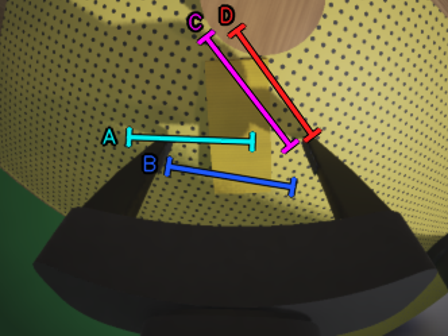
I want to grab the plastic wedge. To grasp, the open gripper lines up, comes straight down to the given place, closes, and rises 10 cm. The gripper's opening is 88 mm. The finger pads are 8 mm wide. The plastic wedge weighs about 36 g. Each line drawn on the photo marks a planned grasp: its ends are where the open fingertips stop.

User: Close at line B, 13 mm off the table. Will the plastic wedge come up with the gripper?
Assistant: Yes
